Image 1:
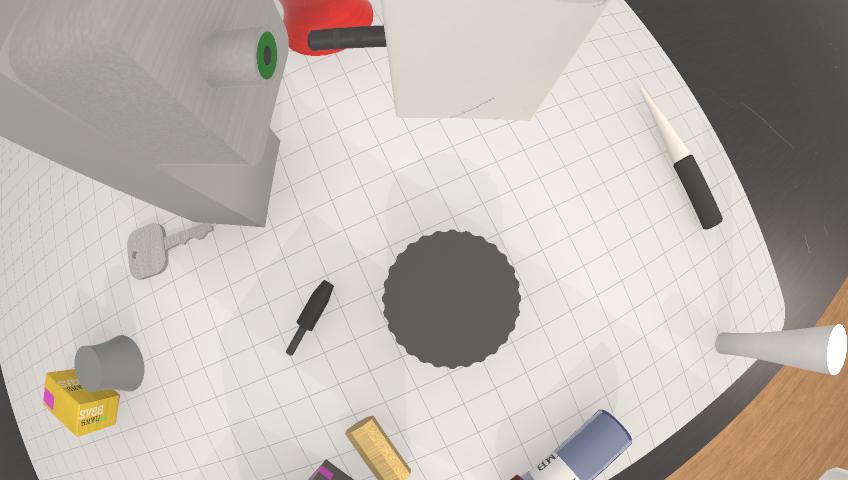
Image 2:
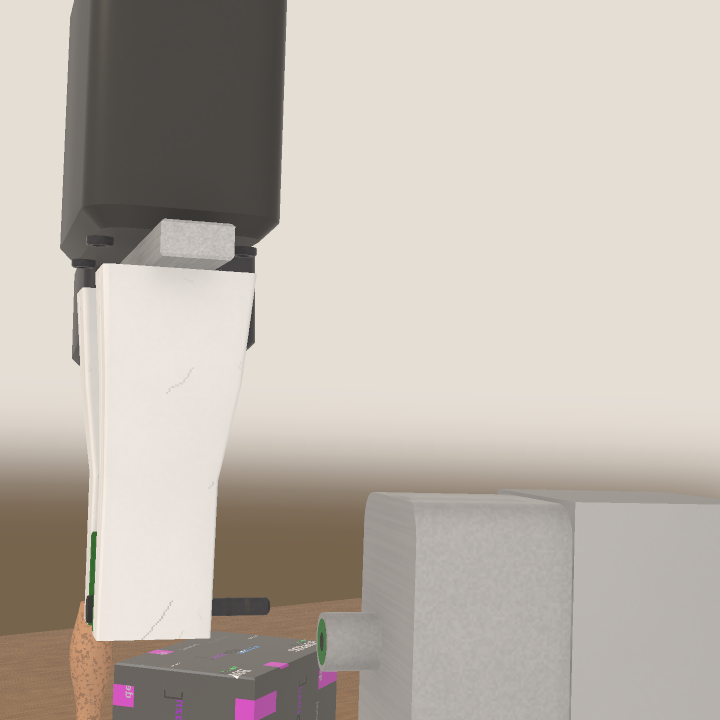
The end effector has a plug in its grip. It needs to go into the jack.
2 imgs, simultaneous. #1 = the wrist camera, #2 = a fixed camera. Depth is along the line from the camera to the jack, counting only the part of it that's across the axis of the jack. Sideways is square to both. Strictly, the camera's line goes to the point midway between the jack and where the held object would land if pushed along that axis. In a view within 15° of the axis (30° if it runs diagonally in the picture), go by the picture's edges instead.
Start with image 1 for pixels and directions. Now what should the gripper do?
Tilt the plug's rear end 4° toward the bottom of the picture and 3° to the near side, pivoting on its leading end. Shift the plug 2.2 mm toward the bottom of the picture and 6.7 mm to the far side. Then slide it straight in.
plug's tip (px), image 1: (309, 40)
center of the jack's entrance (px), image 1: (267, 55)
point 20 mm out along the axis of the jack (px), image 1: (374, 53)
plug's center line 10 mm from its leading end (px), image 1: (371, 36)
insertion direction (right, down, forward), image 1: [-1.00, -0.08, 0.01]
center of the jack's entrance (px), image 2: (321, 641)
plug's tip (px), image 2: (268, 606)
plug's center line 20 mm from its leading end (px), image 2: (167, 607)
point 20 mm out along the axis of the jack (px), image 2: (220, 642)
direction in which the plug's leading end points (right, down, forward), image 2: [0.95, 0.04, 0.30]
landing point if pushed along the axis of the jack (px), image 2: (320, 605)
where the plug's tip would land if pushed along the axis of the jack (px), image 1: (250, 44)
